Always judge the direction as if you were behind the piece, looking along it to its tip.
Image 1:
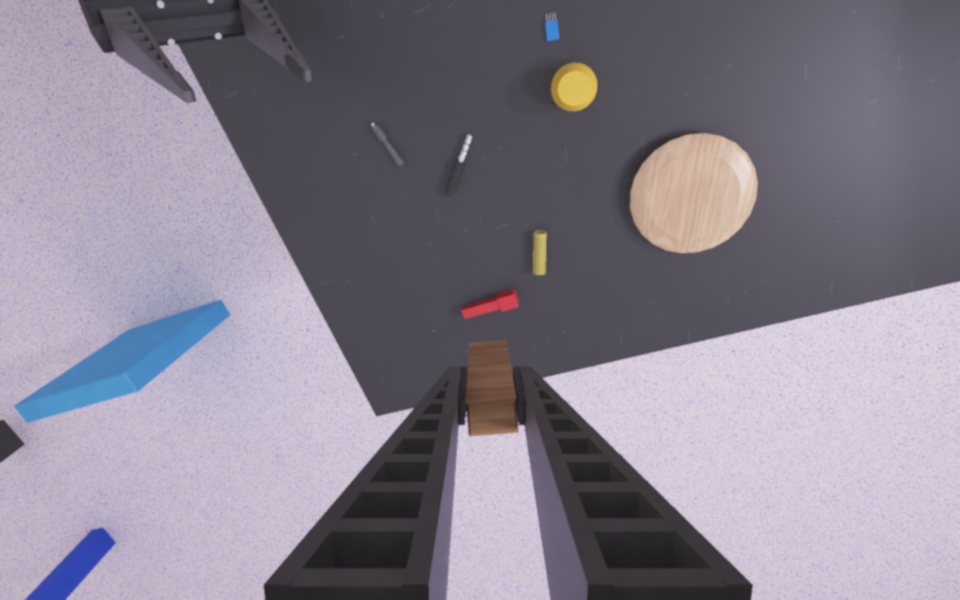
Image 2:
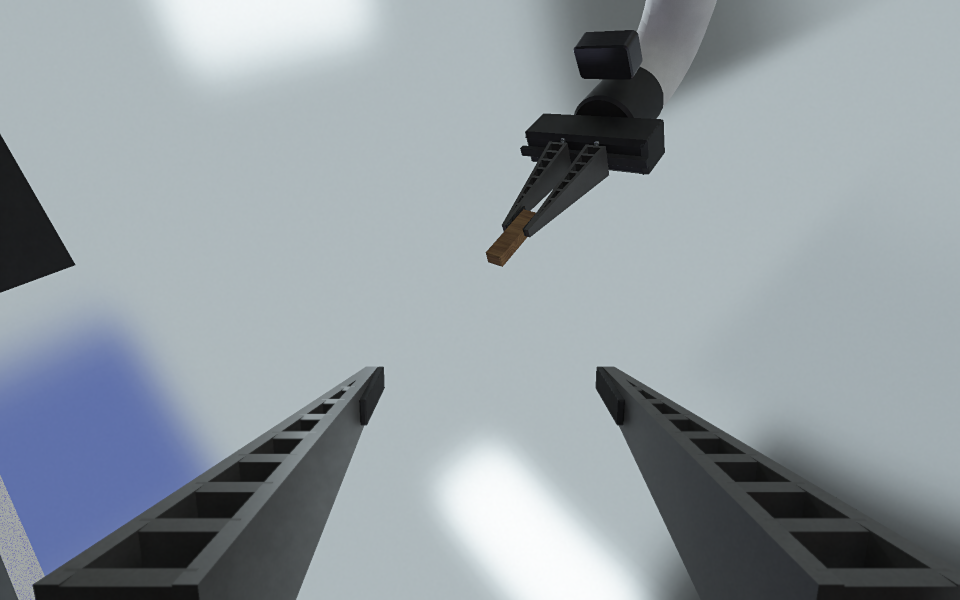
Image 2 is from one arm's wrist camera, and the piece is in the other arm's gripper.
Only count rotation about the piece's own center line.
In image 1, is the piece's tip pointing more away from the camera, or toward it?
Away
